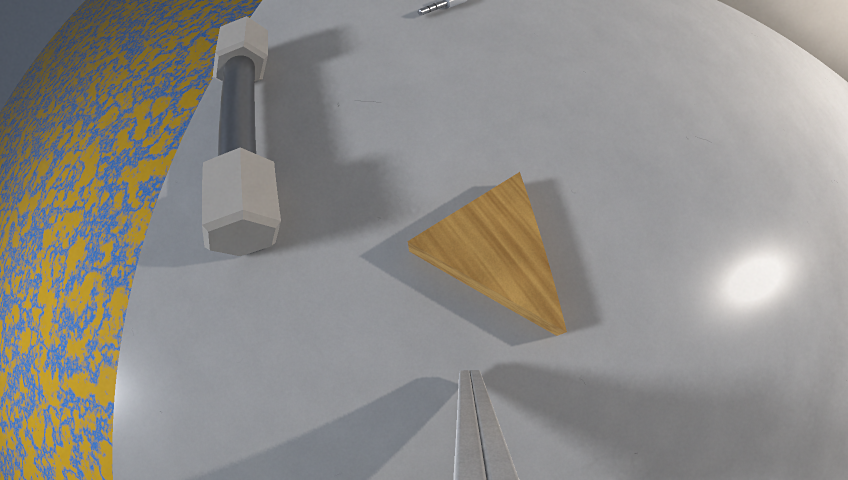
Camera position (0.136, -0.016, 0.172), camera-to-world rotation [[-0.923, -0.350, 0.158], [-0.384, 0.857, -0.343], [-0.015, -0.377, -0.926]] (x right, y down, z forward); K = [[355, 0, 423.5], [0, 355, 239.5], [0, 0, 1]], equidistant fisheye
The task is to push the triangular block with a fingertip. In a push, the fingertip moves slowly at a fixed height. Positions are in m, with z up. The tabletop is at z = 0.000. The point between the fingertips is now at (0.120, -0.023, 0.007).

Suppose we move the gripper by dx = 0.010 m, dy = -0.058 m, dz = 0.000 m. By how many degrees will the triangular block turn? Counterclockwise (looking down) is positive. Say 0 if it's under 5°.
0
